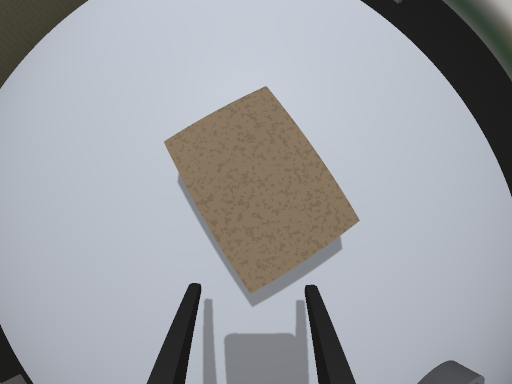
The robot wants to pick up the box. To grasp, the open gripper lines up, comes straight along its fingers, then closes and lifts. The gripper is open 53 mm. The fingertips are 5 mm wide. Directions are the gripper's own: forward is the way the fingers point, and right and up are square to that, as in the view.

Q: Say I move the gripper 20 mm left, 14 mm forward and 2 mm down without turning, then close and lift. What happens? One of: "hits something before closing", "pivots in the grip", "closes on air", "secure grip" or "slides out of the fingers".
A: hits something before closing

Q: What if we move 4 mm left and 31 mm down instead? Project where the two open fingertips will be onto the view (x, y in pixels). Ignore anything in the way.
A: (202, 317) and (289, 319)

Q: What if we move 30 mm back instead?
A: (189, 335) and (315, 337)

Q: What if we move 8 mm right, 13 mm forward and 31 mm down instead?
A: (223, 301) and (305, 301)

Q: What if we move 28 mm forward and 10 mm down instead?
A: (211, 262) and (295, 264)
